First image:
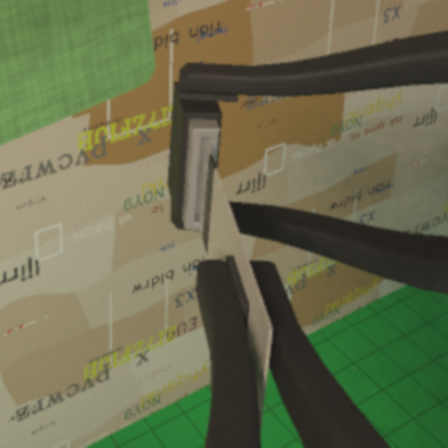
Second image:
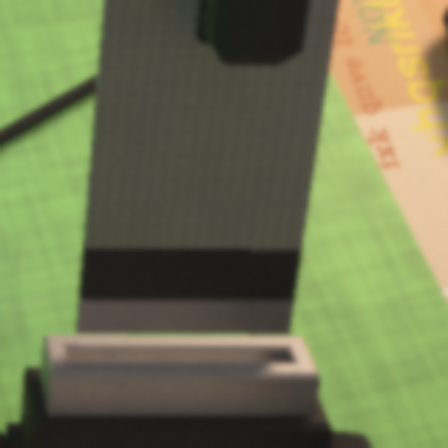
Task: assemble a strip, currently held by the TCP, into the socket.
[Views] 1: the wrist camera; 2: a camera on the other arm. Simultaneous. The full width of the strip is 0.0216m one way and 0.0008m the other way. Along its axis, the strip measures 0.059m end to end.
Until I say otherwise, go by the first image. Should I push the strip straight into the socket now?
Yes. It's lined up and straight, so push it straight in.

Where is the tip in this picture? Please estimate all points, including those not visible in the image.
[204, 187]

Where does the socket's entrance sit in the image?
[202, 181]

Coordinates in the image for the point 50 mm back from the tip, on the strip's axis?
[252, 345]

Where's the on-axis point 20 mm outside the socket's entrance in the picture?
[217, 231]

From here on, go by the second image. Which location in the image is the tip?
[182, 331]

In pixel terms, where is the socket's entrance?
[179, 353]

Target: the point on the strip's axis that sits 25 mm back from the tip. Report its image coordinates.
[208, 111]

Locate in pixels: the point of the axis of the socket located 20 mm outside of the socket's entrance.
[200, 182]

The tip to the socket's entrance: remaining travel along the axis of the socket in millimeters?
2.7 mm

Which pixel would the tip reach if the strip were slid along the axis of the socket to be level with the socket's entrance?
[179, 353]

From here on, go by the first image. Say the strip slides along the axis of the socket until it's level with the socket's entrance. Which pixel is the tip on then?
[202, 181]
